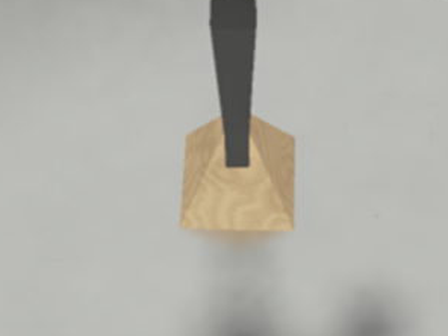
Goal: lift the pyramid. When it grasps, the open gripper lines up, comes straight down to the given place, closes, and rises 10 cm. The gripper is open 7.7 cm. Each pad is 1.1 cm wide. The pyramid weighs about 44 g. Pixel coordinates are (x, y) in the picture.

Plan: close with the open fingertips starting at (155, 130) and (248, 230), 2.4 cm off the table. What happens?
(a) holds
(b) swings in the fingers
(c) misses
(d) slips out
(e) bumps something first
d
